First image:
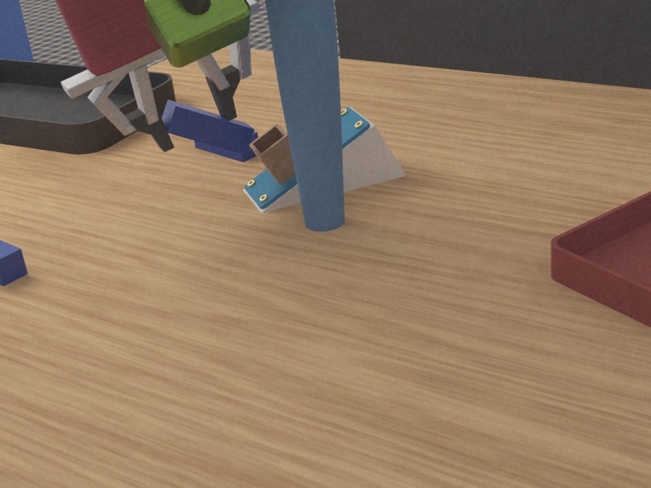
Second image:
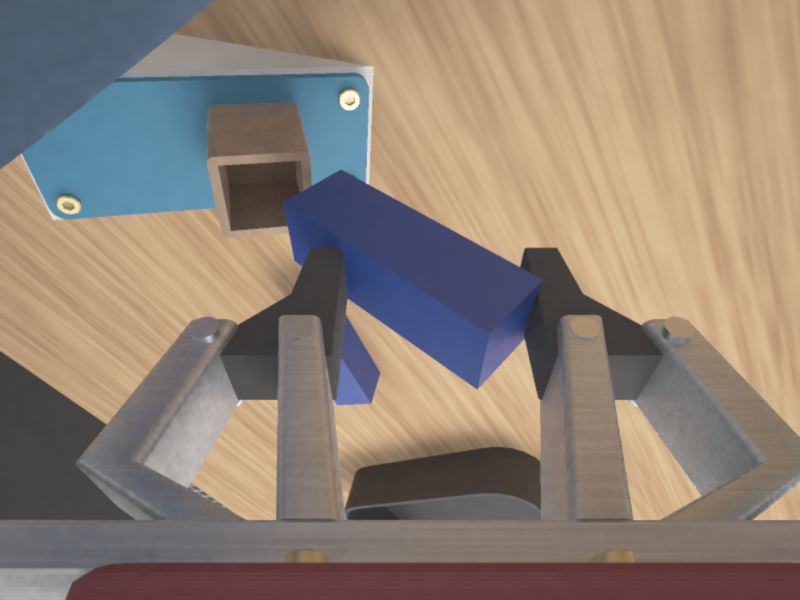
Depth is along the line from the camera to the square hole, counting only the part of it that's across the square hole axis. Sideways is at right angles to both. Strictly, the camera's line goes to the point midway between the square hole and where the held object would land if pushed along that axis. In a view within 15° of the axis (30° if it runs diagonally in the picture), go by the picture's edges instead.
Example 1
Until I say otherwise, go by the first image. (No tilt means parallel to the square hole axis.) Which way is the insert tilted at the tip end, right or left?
Right
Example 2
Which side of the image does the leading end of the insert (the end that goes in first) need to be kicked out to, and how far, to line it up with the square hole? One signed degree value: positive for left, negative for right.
34.0°
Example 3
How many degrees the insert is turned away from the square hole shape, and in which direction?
4.5° counterclockwise
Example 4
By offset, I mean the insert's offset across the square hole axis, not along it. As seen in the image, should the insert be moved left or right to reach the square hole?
Right
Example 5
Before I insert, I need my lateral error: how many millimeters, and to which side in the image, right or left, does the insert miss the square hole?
11.0 mm, left
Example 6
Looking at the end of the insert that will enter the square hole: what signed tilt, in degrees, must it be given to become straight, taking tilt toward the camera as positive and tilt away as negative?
4.2°
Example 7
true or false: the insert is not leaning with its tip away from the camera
false
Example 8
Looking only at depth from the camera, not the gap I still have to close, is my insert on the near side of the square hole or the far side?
It's on the near side.
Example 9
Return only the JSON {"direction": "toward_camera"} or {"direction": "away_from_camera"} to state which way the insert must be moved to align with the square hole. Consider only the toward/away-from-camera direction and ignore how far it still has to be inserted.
{"direction": "away_from_camera"}
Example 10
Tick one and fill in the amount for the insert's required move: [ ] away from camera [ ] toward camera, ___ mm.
Away from camera, 1.7 mm
